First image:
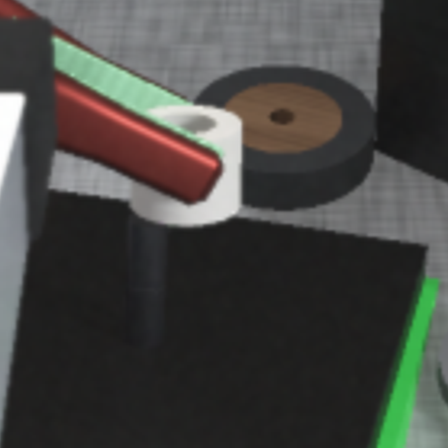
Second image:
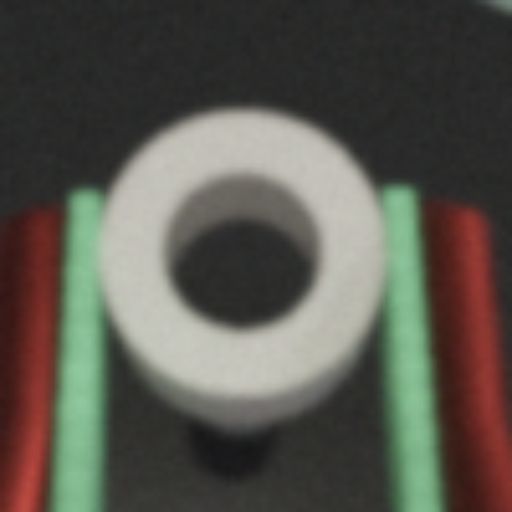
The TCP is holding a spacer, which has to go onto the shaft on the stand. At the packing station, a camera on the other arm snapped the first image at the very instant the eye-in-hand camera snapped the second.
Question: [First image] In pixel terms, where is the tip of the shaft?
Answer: (148, 218)
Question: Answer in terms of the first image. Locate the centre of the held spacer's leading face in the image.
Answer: (185, 205)
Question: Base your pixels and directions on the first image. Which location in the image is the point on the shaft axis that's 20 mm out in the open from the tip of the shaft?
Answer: (154, 102)
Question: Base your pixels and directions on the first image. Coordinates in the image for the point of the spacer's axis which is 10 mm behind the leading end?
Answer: (185, 147)
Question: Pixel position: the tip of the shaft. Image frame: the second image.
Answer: (241, 384)
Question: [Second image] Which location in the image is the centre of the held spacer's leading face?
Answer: (243, 291)
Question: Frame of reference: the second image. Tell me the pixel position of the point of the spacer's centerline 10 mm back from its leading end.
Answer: (242, 263)
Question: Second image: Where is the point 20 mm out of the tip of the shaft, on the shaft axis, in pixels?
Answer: (251, 323)
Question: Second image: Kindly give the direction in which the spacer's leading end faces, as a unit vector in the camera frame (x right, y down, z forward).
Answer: [0.02, 0.31, 0.95]
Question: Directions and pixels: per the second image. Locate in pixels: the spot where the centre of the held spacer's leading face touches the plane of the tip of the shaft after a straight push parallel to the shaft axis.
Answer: (242, 298)
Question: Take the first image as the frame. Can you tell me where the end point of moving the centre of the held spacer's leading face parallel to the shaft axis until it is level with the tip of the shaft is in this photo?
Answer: (184, 217)
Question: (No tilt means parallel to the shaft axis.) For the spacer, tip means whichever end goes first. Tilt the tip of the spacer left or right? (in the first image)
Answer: Left
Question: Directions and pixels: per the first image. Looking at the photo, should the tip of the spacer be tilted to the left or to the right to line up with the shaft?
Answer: To the left.
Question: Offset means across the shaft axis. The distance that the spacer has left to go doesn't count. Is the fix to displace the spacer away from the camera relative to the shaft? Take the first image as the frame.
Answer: No
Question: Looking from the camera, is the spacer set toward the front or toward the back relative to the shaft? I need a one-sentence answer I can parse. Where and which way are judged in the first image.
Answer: It is set toward the back.
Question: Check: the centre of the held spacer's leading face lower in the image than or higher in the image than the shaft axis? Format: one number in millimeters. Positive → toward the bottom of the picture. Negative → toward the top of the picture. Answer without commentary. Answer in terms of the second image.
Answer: -5.8
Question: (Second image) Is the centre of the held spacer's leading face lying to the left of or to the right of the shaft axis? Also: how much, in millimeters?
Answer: 0.1 mm right
